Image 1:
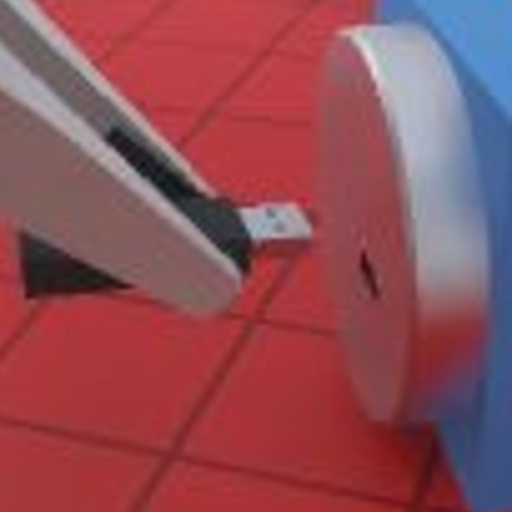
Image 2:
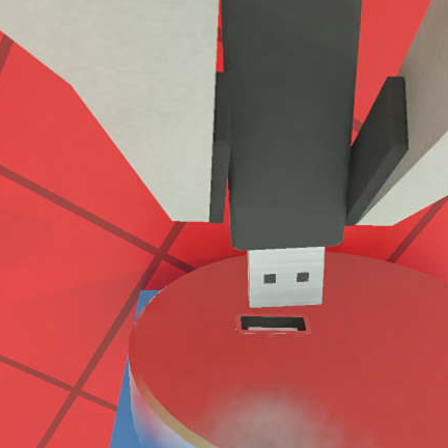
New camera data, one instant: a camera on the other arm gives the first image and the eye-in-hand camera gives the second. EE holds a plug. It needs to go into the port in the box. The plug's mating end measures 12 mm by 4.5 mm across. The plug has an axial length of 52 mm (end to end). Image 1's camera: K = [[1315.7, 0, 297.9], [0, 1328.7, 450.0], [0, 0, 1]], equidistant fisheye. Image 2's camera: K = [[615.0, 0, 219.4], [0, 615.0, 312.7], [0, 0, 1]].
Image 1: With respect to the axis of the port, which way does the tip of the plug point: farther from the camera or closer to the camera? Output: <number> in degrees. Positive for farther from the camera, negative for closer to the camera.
6

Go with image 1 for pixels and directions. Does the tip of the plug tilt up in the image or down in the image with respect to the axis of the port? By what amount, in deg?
Down, 1°

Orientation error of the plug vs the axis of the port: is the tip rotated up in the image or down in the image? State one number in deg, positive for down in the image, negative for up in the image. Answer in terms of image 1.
1

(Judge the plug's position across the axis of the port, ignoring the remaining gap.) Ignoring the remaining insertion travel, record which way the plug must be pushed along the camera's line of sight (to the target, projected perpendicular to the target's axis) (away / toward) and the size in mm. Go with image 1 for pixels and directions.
Away, 6.1 mm
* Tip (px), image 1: (304, 228)
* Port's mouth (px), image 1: (369, 276)
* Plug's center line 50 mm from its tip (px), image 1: (28, 256)
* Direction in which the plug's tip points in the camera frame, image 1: [0.96, -0.13, 0.26]
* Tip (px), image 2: (284, 299)
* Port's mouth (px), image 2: (272, 323)
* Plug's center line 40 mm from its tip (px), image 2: (288, 48)
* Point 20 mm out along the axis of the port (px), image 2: (281, 229)
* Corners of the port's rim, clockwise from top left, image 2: (240, 316), (303, 317), (306, 331), (241, 330)
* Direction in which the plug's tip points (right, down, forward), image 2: [0.05, 0.81, 0.58]
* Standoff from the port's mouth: 12.4 mm
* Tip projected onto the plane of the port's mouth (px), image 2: (278, 358)
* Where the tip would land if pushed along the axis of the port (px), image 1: (371, 221)
